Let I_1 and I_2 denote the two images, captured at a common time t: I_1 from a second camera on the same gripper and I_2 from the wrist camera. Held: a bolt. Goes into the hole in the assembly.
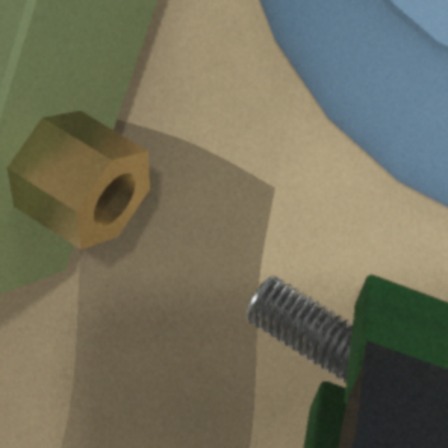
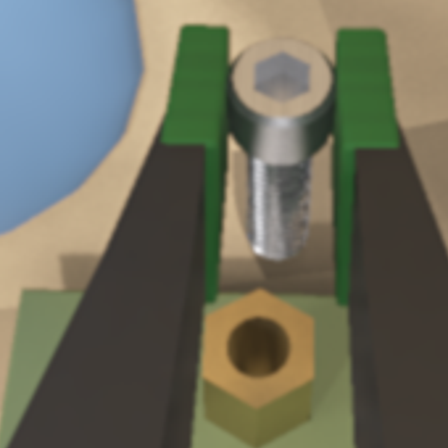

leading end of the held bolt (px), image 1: (261, 297)
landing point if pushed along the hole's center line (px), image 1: (119, 209)
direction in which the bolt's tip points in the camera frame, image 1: [-0.84, -0.47, 0.27]
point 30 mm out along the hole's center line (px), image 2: (260, 234)
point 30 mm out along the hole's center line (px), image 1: (276, 300)
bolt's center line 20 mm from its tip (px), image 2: (280, 143)
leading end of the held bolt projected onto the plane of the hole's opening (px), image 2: (274, 331)
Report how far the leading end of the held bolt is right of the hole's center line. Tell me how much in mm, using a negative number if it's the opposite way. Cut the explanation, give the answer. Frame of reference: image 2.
2.2
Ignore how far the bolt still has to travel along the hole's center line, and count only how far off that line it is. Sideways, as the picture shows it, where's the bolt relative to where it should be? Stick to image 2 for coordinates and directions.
Too far right
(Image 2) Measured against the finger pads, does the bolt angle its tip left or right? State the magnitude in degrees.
0°
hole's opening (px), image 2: (258, 346)
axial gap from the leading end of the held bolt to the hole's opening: 26.7 mm
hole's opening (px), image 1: (114, 199)
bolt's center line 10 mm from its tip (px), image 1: (317, 332)
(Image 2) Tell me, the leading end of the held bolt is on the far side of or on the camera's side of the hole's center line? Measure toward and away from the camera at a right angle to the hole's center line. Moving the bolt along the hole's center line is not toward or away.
far side
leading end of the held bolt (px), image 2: (277, 232)
